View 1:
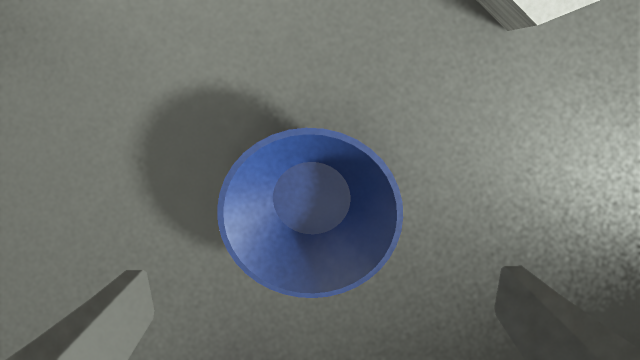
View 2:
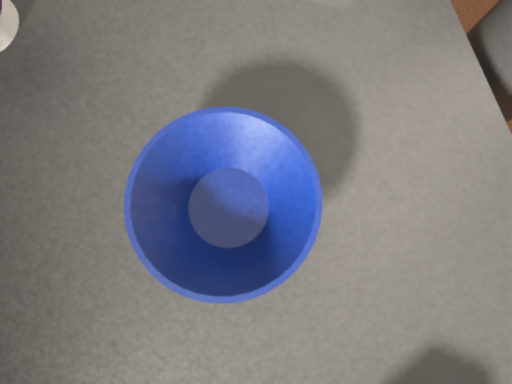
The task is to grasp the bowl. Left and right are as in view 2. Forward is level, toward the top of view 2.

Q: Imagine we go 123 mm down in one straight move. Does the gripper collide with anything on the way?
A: Yes
